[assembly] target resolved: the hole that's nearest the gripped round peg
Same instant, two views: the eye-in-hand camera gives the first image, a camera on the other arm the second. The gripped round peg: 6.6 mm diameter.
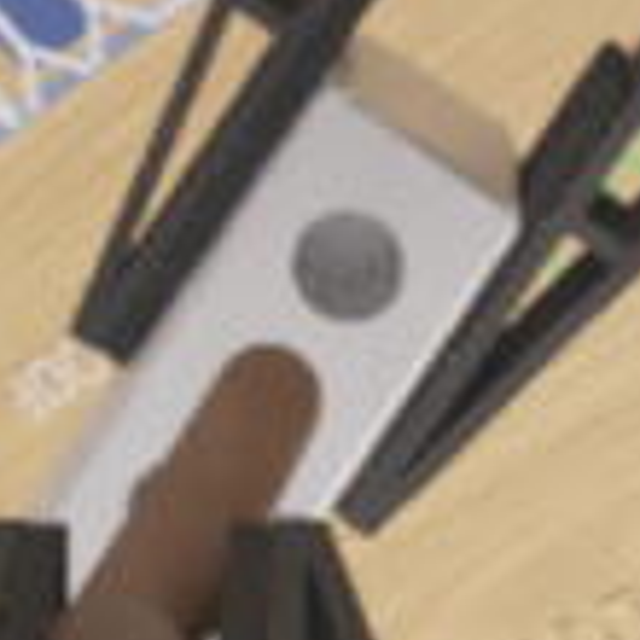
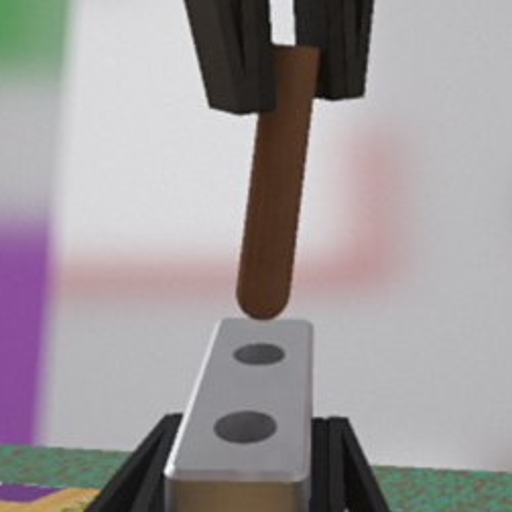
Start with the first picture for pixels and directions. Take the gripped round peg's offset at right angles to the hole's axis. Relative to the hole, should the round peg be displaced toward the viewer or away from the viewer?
Toward the viewer

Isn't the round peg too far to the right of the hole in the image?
No

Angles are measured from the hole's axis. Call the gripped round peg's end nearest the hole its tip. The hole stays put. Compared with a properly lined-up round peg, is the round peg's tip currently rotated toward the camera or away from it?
The tip is rotated 2° toward the camera.

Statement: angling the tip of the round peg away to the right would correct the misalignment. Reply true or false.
false

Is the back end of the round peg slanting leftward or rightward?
It slants leftward.

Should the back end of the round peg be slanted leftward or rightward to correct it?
It should be slanted rightward.
